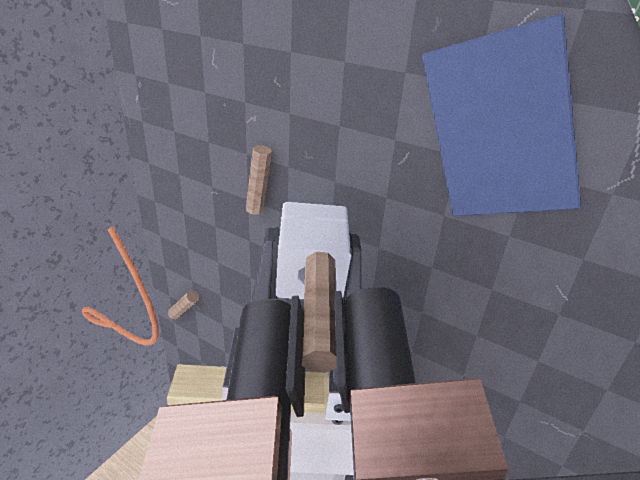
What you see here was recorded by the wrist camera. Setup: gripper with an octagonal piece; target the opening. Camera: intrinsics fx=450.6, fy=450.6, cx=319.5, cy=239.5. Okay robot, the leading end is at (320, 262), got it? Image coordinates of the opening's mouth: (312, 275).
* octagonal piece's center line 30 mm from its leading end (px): (320, 355)
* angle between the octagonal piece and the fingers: 0 deg
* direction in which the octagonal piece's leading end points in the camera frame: [0.00, -0.64, 0.76]
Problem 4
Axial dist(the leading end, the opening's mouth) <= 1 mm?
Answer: no
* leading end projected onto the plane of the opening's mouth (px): (320, 244)
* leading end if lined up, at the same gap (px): (311, 294)
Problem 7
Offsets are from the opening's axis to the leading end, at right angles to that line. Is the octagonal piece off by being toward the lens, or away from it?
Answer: Toward the lens, 13 mm.
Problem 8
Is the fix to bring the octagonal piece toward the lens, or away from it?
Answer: Away from the lens, 13 mm.
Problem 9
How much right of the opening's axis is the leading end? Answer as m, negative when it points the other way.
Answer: +0.002
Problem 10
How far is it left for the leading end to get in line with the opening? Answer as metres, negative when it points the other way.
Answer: +0.002
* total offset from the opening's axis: 0.013 m
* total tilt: 0 deg
